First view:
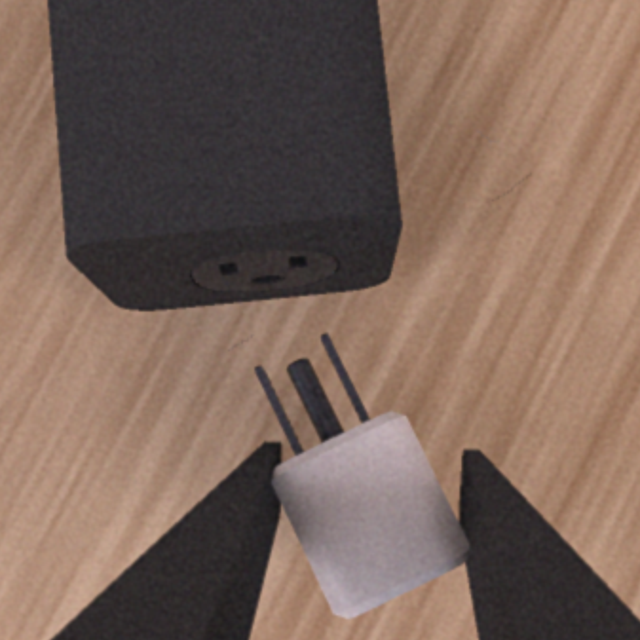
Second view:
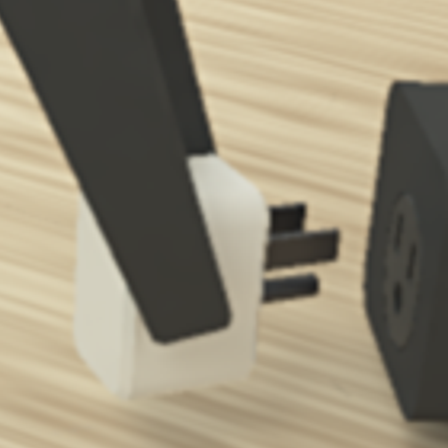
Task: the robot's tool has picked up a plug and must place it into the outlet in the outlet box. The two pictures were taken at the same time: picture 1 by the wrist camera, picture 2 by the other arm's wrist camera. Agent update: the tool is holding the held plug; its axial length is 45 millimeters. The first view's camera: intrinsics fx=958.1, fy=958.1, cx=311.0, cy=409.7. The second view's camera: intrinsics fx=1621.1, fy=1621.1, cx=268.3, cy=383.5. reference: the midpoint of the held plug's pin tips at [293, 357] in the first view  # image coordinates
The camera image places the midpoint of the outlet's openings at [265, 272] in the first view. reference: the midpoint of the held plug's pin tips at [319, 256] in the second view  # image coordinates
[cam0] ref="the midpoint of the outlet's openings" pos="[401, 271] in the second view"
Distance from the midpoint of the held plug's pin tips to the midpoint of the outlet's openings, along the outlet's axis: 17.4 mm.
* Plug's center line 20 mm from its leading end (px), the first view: [342, 456]
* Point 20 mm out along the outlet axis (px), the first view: [275, 377]
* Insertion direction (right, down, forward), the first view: [-0.10, -0.99, 0.11]
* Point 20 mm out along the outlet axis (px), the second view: [299, 269]
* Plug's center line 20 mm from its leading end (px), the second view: [224, 269]
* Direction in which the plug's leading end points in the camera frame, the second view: [0.88, -0.16, 0.44]
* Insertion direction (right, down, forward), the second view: [0.99, 0.01, 0.16]
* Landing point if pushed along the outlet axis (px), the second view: [408, 258]
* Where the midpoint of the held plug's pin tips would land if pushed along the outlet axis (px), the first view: [284, 263]
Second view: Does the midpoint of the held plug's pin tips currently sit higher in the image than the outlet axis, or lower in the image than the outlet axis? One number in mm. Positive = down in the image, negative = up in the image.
-3
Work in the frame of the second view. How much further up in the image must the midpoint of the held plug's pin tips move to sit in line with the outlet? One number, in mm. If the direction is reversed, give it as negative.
-3
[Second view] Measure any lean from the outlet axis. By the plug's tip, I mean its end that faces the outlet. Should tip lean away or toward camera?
toward
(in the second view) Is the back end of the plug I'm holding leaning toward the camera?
Yes.
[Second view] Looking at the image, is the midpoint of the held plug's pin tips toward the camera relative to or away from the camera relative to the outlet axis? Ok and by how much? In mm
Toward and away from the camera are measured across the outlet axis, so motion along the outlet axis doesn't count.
Toward, 6 mm
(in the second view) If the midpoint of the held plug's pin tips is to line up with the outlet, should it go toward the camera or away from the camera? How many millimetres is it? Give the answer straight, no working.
Away, 6 mm
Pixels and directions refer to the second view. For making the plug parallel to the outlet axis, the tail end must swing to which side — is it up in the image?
Yes
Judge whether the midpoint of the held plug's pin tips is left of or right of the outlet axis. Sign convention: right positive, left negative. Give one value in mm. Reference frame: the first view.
+4
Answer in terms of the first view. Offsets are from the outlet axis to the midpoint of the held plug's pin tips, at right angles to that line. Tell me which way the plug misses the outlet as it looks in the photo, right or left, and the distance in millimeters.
Right, 4 millimeters
